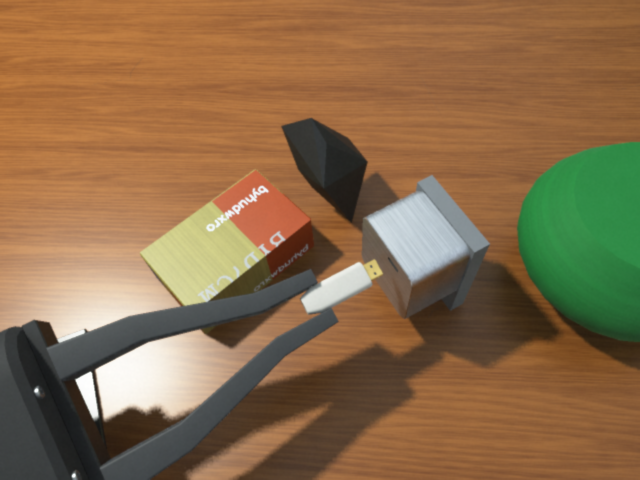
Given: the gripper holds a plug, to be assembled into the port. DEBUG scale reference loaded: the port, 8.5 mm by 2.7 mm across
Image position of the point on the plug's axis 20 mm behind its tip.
(340, 287)
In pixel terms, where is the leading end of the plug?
(378, 267)
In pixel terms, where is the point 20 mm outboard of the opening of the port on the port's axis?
(355, 284)
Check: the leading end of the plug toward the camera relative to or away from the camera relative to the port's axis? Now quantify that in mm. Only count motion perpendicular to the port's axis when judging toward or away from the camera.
1 mm away
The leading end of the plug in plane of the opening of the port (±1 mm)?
No
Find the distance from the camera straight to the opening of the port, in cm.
24.5 cm
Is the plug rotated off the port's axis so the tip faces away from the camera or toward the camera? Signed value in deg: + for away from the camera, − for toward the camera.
0
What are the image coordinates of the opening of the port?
(393, 264)
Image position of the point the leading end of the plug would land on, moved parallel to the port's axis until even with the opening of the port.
(390, 261)
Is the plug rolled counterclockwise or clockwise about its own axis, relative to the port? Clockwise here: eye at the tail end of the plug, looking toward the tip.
Clockwise
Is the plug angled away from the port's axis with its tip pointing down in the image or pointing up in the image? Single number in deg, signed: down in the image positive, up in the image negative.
0
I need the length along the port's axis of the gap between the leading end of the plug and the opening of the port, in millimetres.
6
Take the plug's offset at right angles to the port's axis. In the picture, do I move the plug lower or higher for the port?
Move it lower in the picture.
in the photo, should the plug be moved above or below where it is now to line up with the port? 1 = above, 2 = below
2
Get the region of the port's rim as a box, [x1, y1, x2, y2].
[387, 257, 398, 272]
